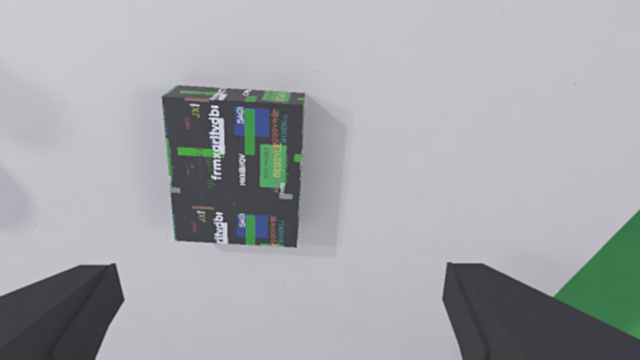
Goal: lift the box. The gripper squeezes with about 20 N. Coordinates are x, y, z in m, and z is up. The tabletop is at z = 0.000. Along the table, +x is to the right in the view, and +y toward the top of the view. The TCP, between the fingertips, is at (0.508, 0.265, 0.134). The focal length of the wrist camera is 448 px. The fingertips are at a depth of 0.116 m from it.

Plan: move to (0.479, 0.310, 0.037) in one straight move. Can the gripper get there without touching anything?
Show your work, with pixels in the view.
Path of the gripper's tip: (281, 281) to (230, 44)
Height above the table: 0.134 m to 0.037 m
Nothing is in the way.
Answer: Yes.
